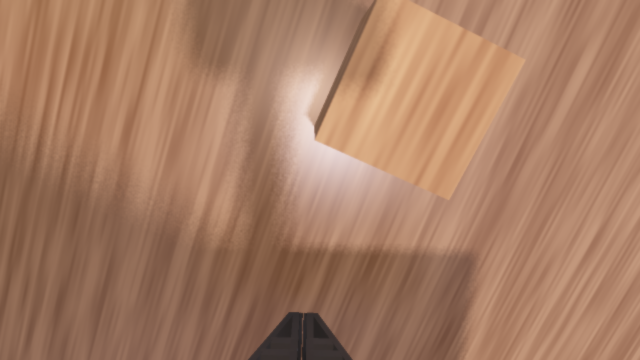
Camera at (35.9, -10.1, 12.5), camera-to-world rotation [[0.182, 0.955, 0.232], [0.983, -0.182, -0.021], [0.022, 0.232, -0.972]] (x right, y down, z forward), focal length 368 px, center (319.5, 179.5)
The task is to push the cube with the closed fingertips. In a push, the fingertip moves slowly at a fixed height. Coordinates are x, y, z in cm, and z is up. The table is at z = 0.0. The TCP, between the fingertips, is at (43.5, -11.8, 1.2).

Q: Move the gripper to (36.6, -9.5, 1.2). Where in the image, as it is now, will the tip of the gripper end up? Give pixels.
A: (335, 113)

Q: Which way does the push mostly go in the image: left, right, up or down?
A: up

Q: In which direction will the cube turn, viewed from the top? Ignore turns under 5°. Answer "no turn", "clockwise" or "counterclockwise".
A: clockwise
